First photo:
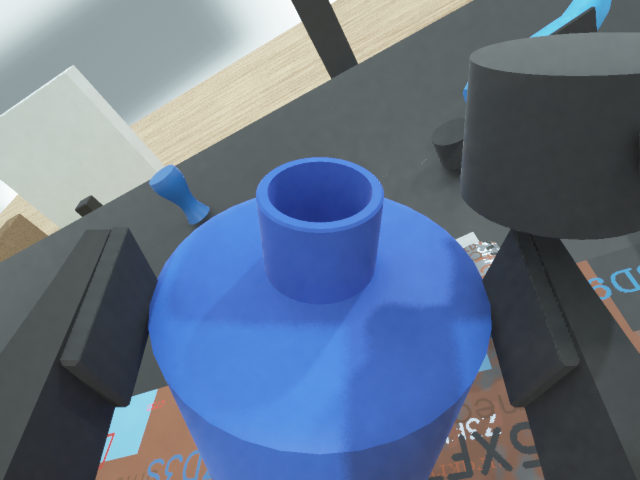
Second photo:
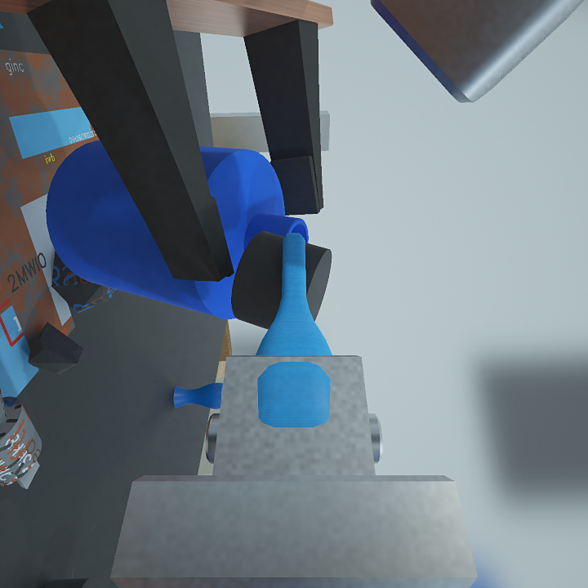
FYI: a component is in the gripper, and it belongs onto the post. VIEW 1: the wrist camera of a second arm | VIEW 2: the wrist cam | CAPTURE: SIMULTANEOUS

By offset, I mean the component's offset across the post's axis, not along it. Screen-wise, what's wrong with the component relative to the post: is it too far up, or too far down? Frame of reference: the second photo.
It's too far down on the screen.
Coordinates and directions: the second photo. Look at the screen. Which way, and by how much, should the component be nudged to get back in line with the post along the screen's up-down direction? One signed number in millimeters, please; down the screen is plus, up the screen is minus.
-10.4 mm
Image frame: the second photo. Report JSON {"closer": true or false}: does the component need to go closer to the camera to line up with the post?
{"closer": false}
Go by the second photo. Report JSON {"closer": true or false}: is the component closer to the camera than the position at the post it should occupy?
{"closer": true}
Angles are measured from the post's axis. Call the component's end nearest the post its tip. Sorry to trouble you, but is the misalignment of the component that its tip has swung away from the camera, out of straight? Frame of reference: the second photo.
No
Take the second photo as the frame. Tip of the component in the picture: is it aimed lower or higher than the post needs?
higher
